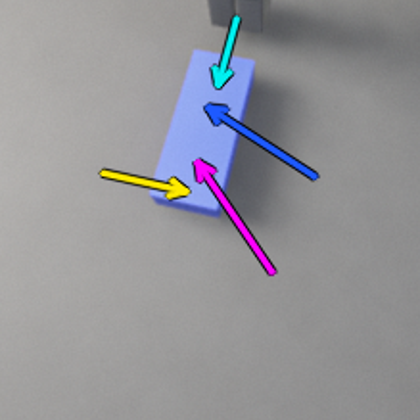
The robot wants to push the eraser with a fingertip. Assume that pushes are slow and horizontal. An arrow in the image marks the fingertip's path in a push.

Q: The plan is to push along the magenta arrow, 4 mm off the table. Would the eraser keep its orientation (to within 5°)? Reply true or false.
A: false
